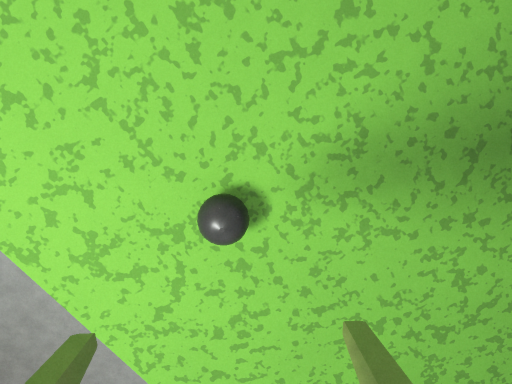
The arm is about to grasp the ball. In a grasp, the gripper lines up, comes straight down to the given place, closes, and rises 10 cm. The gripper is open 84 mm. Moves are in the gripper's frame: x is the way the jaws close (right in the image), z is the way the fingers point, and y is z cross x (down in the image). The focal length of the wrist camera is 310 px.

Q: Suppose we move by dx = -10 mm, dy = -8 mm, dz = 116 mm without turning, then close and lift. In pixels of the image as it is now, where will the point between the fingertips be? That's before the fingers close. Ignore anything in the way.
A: (217, 201)

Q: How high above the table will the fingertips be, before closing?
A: 23 mm

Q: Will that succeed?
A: No
